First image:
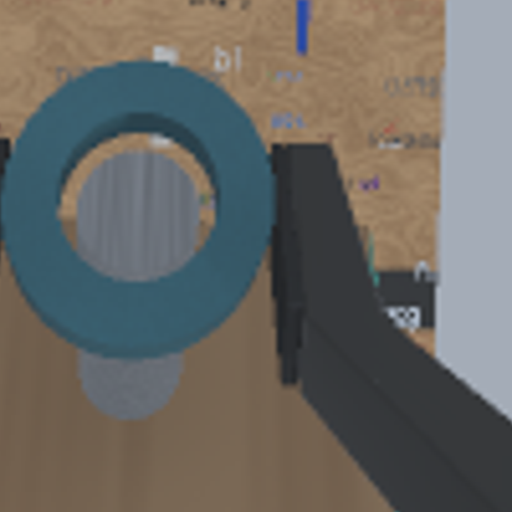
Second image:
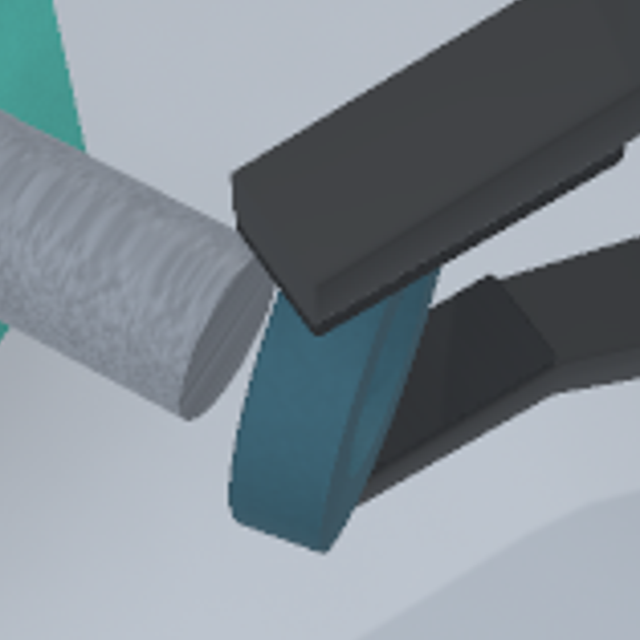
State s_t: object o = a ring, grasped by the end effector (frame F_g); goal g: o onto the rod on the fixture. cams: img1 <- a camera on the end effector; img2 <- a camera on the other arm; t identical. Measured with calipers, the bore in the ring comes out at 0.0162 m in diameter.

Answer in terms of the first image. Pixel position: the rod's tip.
[138, 208]
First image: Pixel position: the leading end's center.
[137, 212]
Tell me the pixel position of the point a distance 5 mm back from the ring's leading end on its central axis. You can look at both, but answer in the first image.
[138, 198]
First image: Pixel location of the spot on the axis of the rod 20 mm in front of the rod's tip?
[143, 114]
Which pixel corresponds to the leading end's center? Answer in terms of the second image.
[300, 337]
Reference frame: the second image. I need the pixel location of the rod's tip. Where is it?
[230, 335]
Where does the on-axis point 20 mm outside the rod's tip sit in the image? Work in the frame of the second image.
[485, 469]
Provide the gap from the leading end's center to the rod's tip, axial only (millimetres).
4.3 mm
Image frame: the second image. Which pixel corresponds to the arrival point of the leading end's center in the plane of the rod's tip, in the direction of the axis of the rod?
[247, 309]
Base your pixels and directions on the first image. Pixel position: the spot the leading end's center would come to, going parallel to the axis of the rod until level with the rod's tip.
[136, 230]
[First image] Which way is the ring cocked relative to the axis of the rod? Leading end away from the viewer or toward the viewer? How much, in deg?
away, 9.3 deg
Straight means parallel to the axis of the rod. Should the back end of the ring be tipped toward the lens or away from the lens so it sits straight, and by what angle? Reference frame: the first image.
Away from the lens, 9.3°
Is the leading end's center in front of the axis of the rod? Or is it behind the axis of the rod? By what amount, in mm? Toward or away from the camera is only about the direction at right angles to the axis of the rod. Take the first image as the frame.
in front, 2.4 mm
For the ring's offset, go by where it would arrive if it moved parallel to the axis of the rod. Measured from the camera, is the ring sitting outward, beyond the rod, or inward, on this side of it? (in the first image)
Inward
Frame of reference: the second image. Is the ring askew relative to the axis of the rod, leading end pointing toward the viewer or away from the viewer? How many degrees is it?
toward, 3.5 deg
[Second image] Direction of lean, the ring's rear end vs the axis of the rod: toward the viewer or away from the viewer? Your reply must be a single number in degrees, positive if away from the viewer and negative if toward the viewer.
+3.5
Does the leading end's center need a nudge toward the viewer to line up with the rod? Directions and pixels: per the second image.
yes
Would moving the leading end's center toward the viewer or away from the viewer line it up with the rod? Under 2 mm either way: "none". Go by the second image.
none
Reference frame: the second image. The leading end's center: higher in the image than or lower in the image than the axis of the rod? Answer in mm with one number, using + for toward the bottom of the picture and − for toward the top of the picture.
-2.2
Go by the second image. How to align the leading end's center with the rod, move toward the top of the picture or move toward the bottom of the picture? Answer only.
down
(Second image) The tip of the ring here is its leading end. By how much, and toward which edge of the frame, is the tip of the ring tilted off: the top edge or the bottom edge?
8.6° toward the bottom edge
